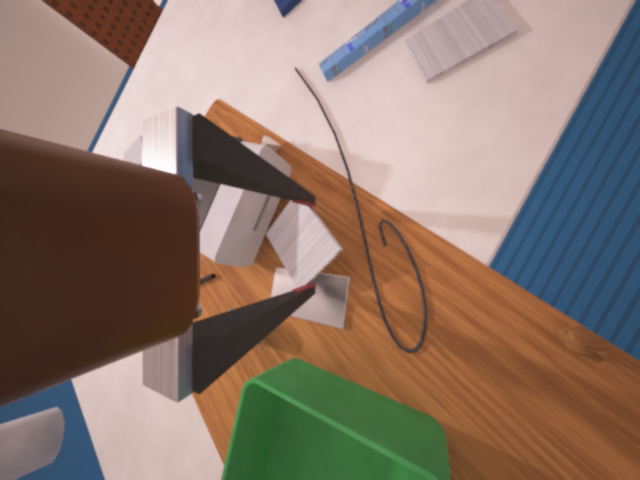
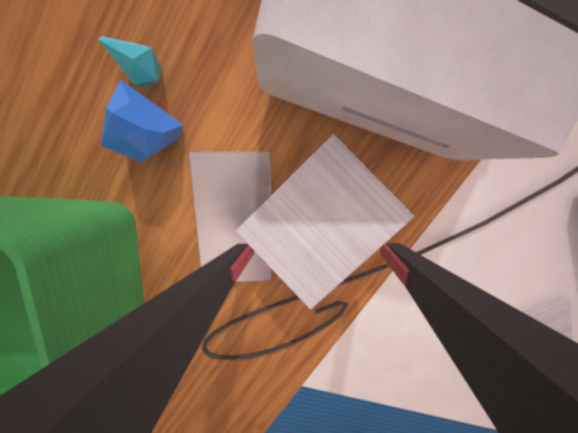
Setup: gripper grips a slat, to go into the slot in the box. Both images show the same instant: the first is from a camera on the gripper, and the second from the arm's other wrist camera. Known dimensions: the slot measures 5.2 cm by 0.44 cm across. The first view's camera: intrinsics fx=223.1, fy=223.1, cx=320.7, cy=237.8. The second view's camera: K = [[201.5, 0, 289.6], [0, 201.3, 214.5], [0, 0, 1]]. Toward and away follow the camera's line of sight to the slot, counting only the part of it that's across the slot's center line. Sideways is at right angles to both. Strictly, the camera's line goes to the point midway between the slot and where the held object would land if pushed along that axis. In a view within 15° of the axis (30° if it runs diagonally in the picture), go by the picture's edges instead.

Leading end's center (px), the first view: (282, 213)
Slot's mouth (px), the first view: (265, 204)
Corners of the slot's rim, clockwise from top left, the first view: (274, 178), (277, 180), (255, 231), (252, 230)
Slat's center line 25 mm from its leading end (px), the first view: (295, 234)
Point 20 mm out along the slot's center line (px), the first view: (281, 210)
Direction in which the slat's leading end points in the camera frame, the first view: [-0.52, -0.74, 0.43]
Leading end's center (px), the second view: (372, 175)
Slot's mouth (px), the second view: (397, 128)
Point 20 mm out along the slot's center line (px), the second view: (379, 173)
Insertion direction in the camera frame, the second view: [0.29, -0.94, -0.20]
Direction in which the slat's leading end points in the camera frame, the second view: [0.72, -0.69, -0.09]
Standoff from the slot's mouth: 22 mm
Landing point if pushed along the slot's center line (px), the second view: (390, 127)
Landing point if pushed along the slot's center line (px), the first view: (265, 207)
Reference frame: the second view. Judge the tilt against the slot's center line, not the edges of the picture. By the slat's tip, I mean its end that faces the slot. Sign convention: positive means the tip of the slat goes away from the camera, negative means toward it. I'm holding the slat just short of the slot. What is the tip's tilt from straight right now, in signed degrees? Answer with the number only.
15
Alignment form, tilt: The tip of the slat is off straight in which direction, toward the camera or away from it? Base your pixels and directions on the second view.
The tip is off straight by 15° away from the camera.
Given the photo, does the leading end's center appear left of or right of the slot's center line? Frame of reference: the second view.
Left
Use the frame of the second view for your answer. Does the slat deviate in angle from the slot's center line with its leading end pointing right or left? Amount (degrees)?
Right, 26°
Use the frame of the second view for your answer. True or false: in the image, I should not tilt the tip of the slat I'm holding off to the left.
False
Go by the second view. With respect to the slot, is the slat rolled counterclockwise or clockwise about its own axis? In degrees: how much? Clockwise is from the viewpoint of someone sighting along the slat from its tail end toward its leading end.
Counterclockwise, 14°
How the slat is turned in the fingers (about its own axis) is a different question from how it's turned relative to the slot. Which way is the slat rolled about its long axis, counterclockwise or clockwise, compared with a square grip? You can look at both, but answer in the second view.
Clockwise
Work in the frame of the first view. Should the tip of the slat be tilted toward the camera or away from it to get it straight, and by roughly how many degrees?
Toward the camera, 3°
